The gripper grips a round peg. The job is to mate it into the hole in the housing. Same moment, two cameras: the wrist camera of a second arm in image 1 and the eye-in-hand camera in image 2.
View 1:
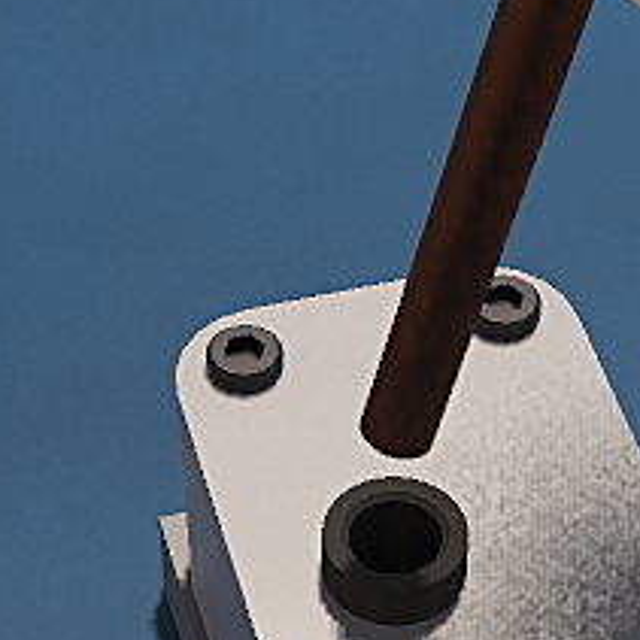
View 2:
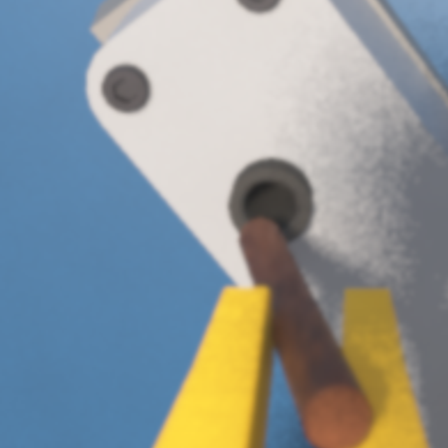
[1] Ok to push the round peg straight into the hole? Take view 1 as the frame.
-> No. Swing the round peg's back end 13° left and 7° to the near side, pivoting on its tip. Then guide it straight in.
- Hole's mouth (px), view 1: (395, 532)
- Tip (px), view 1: (395, 435)
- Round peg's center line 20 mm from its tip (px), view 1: (480, 191)
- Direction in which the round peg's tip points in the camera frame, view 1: [-0.27, 0.65, 0.71]
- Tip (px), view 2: (259, 239)
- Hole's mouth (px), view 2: (269, 208)
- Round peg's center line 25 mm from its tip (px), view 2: (279, 283)
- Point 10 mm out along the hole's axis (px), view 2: (261, 238)
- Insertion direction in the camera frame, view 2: [0.01, -0.39, 0.92]
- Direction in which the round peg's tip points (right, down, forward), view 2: [-0.17, -0.20, 0.97]
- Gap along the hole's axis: 10.1 mm
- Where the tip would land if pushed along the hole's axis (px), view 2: (267, 209)
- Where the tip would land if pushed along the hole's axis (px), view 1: (391, 533)
